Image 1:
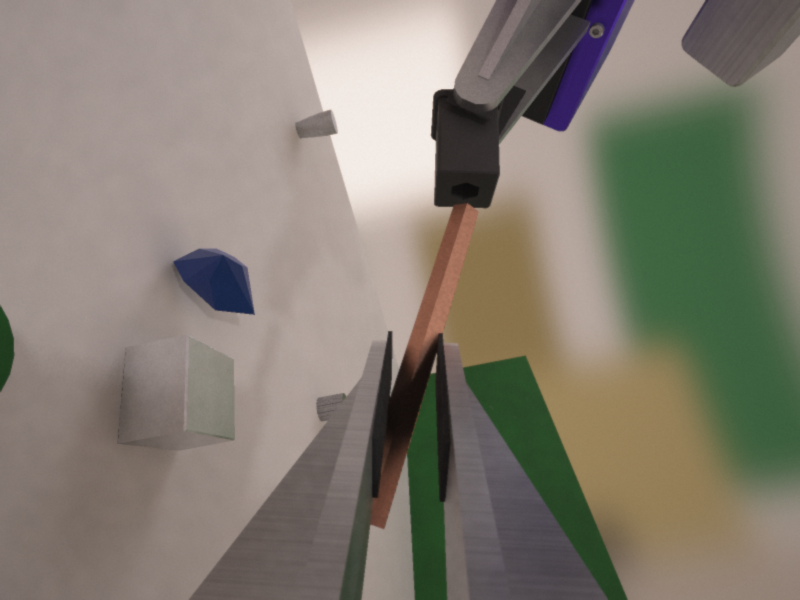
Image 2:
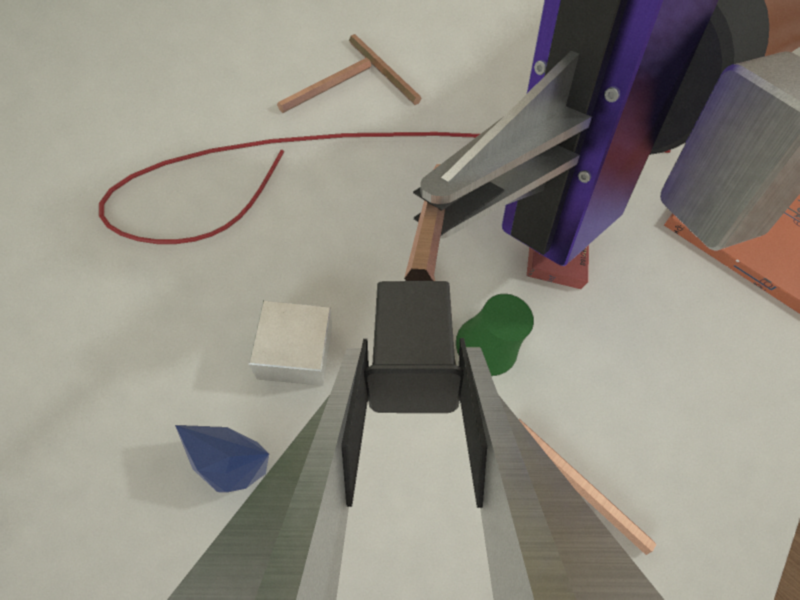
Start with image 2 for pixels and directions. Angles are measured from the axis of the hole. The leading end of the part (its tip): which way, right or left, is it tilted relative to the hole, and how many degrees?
Left, 7°

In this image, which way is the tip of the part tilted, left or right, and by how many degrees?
Left, 7 degrees

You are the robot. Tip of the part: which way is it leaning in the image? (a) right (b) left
b

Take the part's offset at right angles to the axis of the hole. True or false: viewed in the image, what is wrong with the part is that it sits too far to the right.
True

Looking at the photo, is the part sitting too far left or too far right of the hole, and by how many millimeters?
Too far right, 1.3 mm

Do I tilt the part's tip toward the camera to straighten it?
No.
